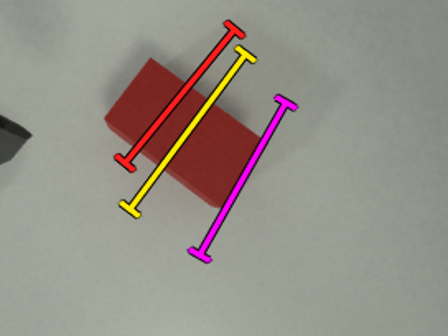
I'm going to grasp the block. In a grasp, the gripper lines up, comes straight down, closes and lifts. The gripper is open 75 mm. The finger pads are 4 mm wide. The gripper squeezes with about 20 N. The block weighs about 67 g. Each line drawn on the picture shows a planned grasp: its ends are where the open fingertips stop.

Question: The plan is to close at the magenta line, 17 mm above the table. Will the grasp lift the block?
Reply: No.
